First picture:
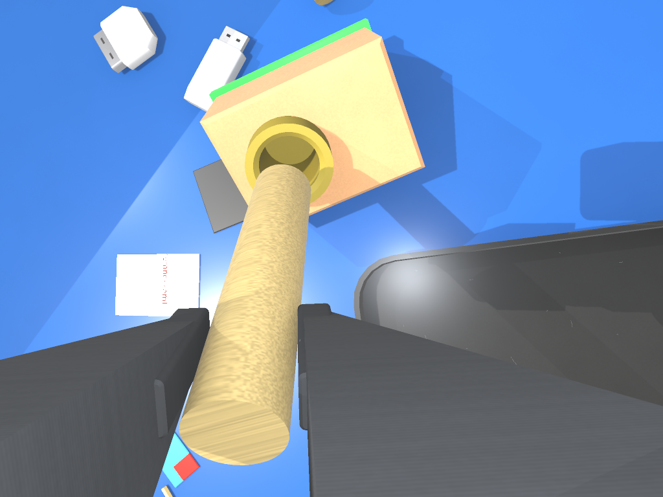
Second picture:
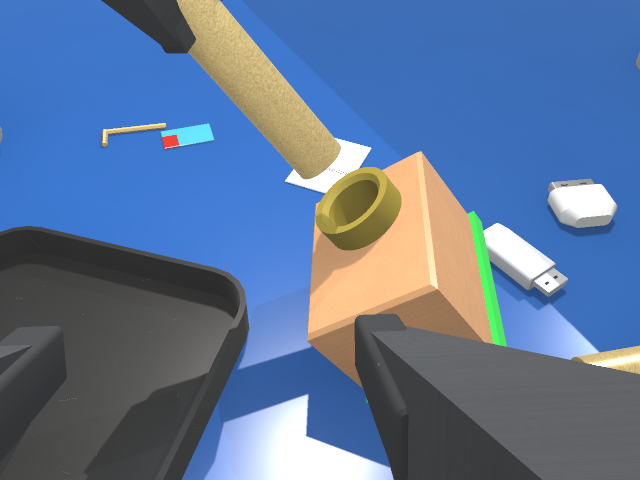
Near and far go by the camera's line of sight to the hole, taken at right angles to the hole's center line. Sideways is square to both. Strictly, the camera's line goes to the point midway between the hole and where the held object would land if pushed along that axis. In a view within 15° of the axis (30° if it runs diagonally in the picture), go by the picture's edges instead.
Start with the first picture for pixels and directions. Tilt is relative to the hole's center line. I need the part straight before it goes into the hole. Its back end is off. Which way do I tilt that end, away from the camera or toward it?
Toward the camera.
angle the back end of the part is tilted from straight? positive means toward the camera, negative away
-5°
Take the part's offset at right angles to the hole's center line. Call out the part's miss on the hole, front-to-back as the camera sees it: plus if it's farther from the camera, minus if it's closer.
+0.7 mm
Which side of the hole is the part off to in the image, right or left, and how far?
Left, 2.1 mm
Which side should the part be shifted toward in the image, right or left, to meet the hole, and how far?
Right, 2.1 mm
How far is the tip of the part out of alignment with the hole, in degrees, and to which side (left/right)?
4 degrees, right
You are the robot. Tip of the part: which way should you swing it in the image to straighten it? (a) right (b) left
b
